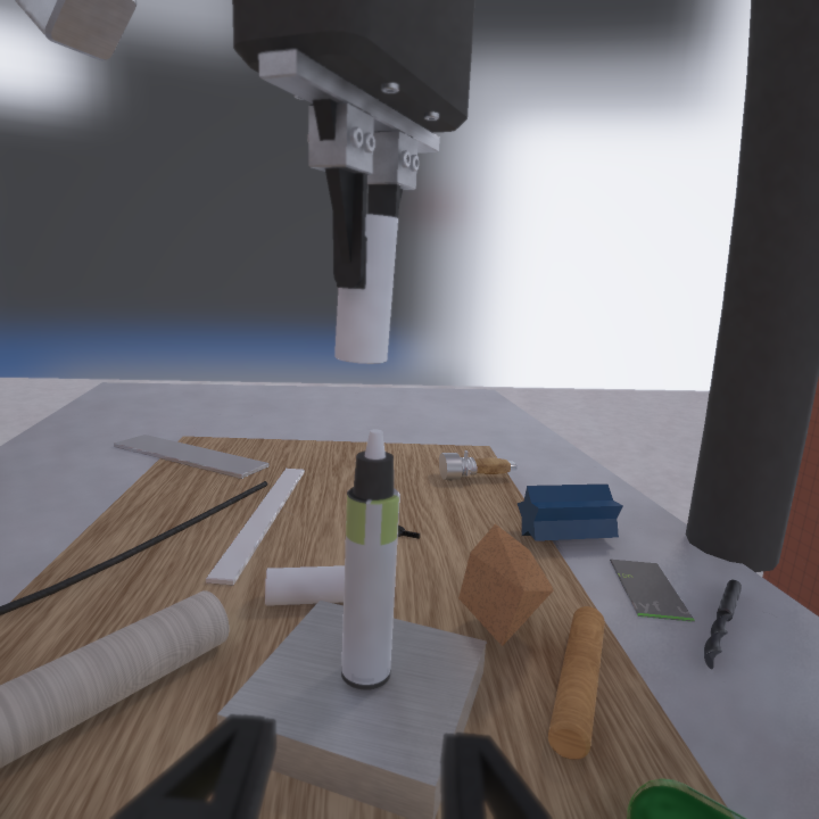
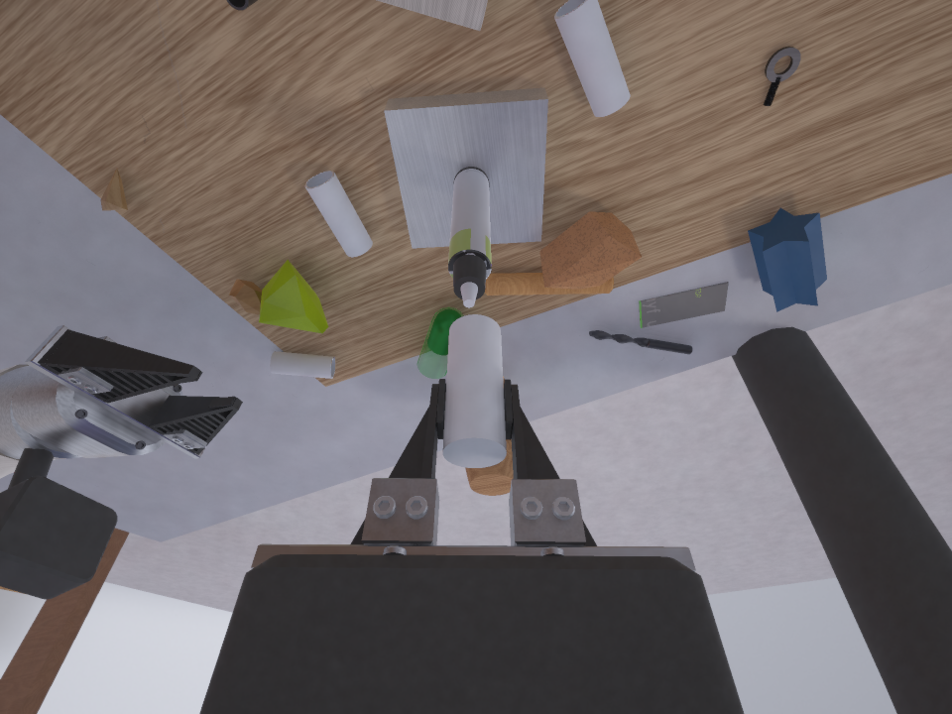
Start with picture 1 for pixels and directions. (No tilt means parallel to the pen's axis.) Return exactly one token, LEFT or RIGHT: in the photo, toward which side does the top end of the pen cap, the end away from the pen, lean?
RIGHT

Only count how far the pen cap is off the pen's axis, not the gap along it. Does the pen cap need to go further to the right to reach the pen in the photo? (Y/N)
Y

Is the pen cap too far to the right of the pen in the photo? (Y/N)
N

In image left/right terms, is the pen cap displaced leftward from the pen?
Yes

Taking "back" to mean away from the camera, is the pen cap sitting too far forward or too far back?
too far back
